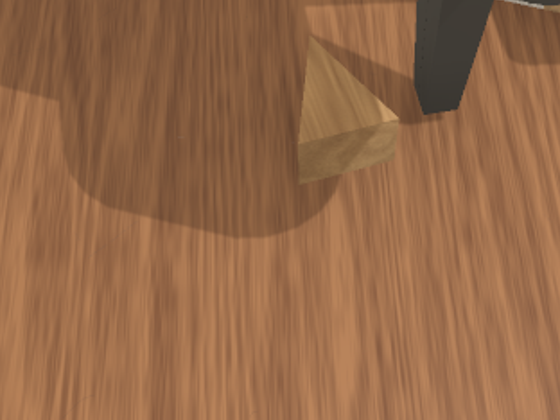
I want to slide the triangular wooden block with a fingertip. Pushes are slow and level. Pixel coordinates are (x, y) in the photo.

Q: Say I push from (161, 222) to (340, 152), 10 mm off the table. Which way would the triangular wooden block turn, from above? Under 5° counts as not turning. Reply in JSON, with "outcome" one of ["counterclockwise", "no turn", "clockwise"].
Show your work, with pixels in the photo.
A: In the photo, it goes mostly right.
The center of mass is at (334, 119).
The push's line passes below the center of mass.
Pushing right, below the center of mass, turns it counterclockwise.
Answer: {"outcome": "counterclockwise"}
